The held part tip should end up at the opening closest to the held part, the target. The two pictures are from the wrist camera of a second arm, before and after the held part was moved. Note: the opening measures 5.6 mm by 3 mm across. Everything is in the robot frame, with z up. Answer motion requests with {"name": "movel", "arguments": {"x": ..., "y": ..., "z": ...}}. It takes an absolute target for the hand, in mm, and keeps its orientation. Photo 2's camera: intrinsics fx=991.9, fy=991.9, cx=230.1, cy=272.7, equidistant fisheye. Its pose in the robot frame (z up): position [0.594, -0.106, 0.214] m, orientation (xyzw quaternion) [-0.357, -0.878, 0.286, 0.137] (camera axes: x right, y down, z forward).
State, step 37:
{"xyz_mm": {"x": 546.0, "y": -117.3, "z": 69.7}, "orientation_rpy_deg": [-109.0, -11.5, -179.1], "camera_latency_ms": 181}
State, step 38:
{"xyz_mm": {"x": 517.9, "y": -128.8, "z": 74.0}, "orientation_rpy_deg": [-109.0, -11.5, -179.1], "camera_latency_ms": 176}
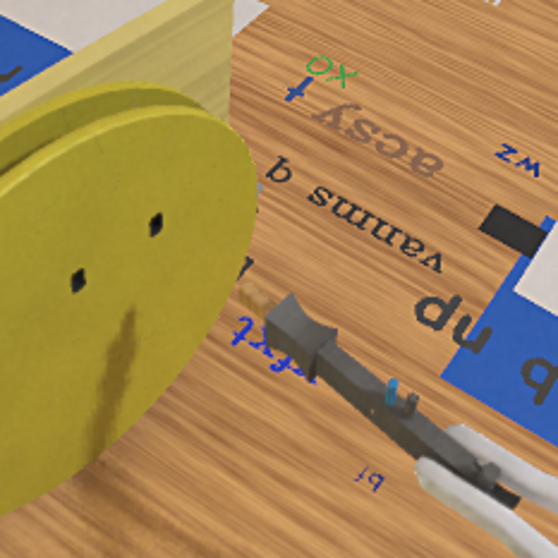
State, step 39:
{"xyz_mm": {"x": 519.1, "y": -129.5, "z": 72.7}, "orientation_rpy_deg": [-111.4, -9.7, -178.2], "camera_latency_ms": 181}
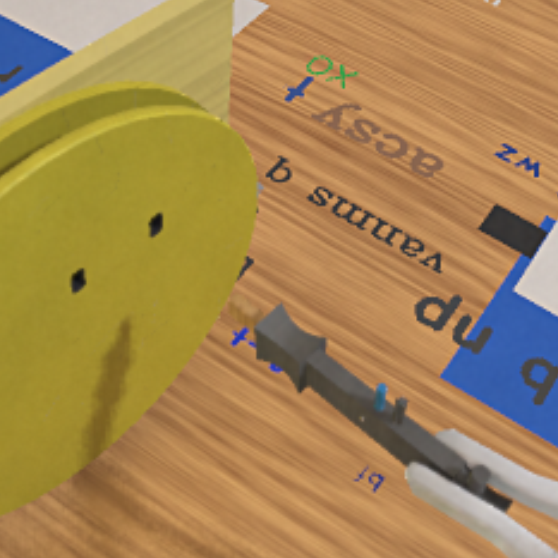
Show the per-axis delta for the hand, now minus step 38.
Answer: {"x": 1.2, "y": -0.7, "z": -1.3}

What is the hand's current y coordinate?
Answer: -129.5

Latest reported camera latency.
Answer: 181 ms

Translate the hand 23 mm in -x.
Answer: {"name": "movel", "arguments": {"x": 496.1, "y": -129.5, "z": 72.7}}
